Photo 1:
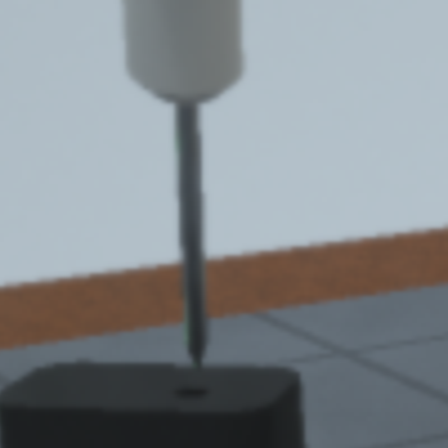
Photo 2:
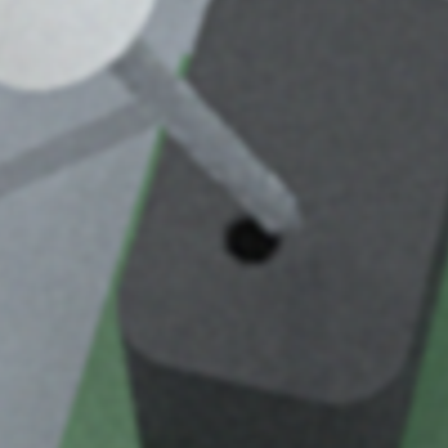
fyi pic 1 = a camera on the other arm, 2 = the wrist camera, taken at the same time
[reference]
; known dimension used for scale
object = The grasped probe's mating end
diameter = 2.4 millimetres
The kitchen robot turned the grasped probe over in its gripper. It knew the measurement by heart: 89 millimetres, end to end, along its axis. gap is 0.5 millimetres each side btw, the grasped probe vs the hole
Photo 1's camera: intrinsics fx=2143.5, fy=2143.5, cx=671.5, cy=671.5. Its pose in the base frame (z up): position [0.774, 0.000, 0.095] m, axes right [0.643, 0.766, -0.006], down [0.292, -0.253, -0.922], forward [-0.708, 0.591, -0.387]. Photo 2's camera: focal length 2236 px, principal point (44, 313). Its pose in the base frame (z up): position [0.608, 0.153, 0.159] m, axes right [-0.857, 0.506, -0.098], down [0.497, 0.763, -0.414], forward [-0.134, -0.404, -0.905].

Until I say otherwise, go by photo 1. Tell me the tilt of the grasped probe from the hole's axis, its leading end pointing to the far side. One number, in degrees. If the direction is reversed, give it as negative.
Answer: 20

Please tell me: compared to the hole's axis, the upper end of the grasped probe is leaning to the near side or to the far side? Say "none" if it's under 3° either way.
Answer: Near side

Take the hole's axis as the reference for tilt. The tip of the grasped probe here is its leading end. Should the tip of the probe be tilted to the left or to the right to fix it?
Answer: The tip should be tilted to the right.

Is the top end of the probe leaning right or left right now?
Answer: Right

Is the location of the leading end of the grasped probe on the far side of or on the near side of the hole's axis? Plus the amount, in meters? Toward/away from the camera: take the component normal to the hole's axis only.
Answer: 0.0029 m to the far side

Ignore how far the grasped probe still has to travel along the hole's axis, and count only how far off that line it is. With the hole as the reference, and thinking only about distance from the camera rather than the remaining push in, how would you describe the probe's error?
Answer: Further from the camera than the target

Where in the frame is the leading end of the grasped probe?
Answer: (197, 369)

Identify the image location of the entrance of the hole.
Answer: (192, 391)

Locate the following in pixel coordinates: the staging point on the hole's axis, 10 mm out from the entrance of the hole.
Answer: (183, 296)

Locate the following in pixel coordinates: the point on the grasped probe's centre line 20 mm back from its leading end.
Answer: (190, 200)

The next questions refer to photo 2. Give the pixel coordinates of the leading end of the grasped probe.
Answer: (300, 233)

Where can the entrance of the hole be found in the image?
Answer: (252, 238)

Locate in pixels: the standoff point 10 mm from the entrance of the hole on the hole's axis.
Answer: (249, 161)

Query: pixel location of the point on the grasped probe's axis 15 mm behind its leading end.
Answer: (207, 138)

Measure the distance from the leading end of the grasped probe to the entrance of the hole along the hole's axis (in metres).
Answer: 0.0016

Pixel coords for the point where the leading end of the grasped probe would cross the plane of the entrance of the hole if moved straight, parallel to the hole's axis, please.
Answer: (299, 245)

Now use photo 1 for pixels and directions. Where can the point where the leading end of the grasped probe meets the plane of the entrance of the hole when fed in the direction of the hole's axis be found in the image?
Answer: (199, 384)

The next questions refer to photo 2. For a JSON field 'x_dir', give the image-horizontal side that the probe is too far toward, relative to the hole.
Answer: right
